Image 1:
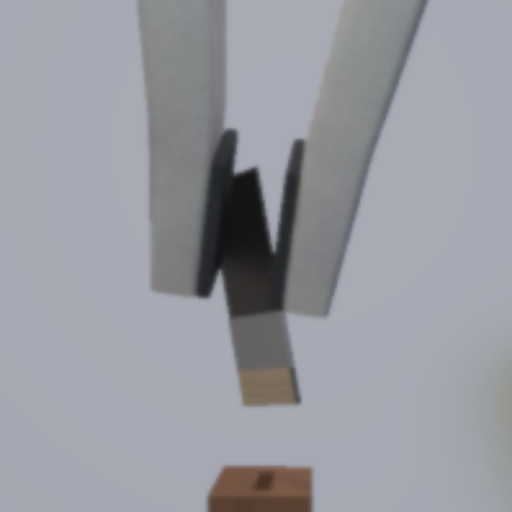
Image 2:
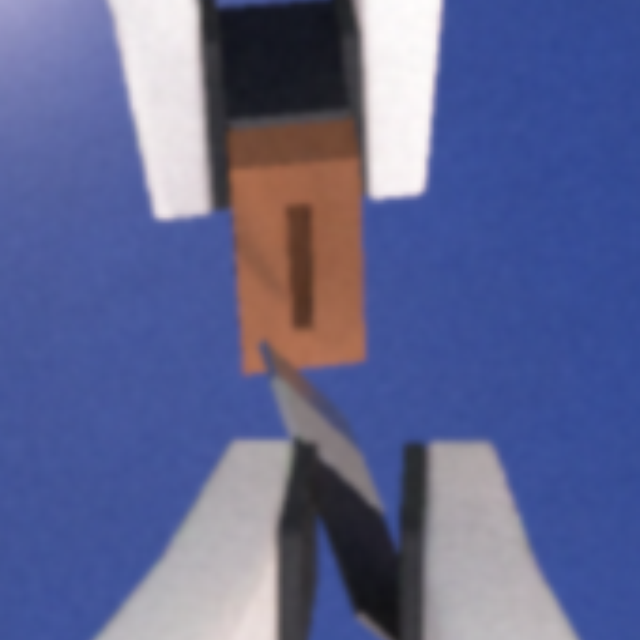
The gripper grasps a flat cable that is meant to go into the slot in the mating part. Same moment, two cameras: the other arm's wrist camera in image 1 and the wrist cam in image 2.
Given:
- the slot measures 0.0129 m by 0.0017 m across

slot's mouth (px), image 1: [264, 480]
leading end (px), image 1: [271, 405]
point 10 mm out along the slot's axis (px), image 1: [264, 383]
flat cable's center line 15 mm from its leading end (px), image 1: [247, 270]
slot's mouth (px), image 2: [300, 269]
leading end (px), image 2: [303, 381]
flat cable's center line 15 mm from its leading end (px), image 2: [358, 529]
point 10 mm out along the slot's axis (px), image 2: [311, 360]
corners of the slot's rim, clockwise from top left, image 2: [286, 208], [307, 206], [313, 328], [292, 330]
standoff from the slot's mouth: 7.4 mm
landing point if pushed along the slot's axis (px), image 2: [295, 315]
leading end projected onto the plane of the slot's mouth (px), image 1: [271, 473]
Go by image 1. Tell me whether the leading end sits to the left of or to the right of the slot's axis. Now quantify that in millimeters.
0.8 mm right
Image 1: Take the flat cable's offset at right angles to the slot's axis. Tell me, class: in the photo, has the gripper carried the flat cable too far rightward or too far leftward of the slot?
It has carried it too far rightward.
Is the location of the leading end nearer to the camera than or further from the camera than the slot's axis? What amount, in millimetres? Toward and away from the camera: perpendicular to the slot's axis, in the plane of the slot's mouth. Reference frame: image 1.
4.8 mm further
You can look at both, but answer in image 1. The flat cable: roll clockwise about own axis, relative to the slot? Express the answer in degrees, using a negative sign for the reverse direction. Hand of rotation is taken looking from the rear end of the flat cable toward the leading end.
-31.8
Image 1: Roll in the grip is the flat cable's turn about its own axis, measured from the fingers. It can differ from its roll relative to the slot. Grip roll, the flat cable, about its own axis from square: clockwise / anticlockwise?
anticlockwise
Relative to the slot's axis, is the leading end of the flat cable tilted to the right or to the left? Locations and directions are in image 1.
right
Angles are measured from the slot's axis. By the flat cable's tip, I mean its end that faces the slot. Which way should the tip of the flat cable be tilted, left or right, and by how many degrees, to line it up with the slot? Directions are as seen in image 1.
Left, 10.3 degrees
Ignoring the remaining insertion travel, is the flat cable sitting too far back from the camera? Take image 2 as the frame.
Yes.
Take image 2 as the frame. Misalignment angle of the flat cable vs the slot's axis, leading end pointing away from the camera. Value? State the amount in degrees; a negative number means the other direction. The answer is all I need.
0.1
